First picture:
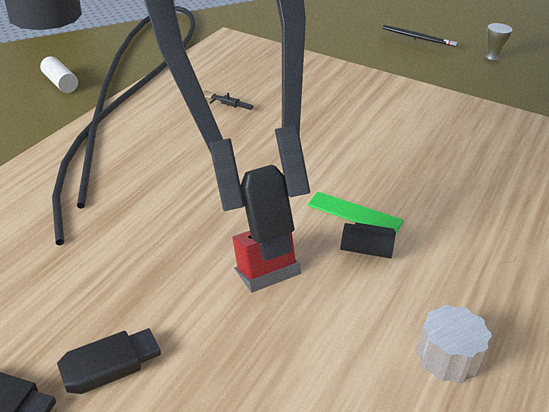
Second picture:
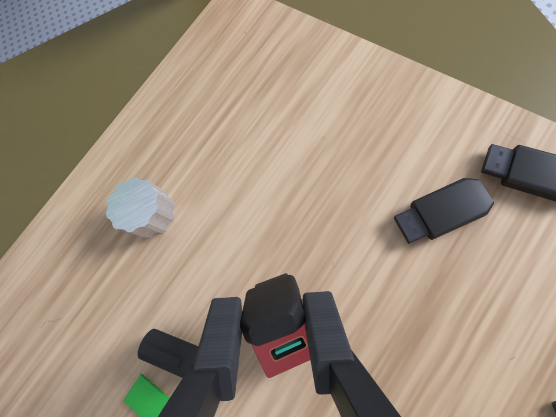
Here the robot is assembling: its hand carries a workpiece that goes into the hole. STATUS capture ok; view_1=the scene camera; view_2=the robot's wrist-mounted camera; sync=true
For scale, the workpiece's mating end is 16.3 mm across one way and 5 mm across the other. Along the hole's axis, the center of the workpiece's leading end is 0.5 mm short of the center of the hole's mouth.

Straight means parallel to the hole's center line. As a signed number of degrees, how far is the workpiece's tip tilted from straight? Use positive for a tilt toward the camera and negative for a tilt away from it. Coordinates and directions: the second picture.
+4°
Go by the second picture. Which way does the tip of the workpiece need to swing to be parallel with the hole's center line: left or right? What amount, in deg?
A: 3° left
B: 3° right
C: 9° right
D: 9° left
B
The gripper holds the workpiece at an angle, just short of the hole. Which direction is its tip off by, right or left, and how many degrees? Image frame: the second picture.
Left, 3 degrees
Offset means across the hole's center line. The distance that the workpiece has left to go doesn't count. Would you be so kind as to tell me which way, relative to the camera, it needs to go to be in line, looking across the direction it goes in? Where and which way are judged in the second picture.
Away from the camera
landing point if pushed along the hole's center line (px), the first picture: (277, 256)
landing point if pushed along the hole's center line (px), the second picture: (272, 283)
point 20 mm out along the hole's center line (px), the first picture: (256, 201)
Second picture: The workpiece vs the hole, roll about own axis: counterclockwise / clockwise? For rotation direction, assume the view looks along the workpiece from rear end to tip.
clockwise
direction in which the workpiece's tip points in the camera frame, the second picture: [-0.02, -0.10, 0.99]
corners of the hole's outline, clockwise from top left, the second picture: (269, 350), (302, 336), (306, 346), (274, 360)
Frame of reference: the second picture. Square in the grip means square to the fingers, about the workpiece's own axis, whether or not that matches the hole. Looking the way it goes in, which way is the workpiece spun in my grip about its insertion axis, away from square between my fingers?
Counterclockwise
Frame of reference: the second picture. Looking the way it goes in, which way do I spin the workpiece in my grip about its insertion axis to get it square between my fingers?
Clockwise
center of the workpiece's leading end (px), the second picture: (272, 283)
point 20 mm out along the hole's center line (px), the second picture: (288, 370)
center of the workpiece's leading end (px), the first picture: (277, 255)
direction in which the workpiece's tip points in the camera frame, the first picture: [0.18, 0.93, 0.32]
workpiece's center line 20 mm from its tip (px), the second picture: (272, 299)
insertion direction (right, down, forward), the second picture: [0.03, -0.04, 1.00]
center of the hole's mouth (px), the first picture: (261, 233)
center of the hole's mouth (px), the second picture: (288, 348)
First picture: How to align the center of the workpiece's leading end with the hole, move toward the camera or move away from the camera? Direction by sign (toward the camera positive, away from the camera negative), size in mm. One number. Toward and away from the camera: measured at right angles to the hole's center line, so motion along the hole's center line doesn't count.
-31
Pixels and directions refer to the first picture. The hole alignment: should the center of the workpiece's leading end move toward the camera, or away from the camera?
away
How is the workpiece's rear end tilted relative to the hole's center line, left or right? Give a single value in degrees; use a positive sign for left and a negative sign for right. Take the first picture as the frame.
3
